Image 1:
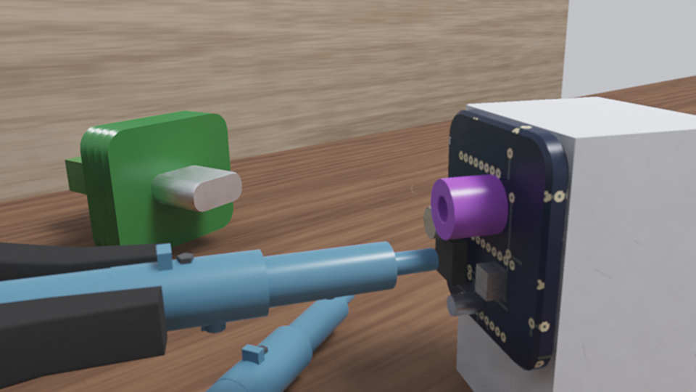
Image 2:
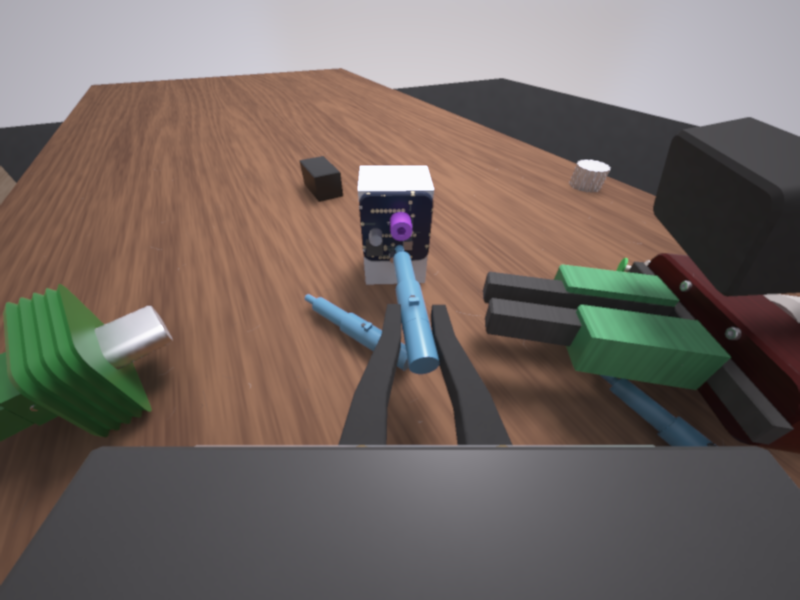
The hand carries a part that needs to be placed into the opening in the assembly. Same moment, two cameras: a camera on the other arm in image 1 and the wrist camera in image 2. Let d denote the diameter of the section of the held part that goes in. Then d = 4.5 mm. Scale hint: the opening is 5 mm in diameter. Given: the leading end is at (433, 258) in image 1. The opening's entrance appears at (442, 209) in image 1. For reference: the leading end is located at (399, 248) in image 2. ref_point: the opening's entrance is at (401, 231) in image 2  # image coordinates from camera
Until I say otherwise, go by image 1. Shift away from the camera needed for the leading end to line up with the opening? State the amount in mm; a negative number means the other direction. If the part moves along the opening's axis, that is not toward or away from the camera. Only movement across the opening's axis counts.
-4.8
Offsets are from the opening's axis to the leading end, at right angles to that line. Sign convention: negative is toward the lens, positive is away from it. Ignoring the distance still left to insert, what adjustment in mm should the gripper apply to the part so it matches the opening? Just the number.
-4.8
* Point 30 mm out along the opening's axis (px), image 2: (405, 265)
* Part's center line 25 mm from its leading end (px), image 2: (405, 276)
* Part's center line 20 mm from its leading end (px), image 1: (337, 272)
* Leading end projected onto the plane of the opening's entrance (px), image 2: (399, 247)
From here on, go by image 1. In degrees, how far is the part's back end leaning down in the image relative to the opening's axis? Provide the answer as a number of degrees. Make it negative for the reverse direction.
1
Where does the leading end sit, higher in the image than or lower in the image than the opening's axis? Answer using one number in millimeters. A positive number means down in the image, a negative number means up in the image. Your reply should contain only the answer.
9.4
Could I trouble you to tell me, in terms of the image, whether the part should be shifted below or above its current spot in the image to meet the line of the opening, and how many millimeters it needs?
Above, 9.4 mm
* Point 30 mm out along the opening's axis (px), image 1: (287, 224)
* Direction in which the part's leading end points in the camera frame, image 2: [-0.12, -0.69, 0.71]
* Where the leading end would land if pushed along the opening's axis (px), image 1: (438, 258)
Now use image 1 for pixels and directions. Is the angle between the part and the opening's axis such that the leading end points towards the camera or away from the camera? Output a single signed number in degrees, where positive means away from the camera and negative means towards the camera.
4
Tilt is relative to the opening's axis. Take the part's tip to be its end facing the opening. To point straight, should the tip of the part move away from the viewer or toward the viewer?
toward
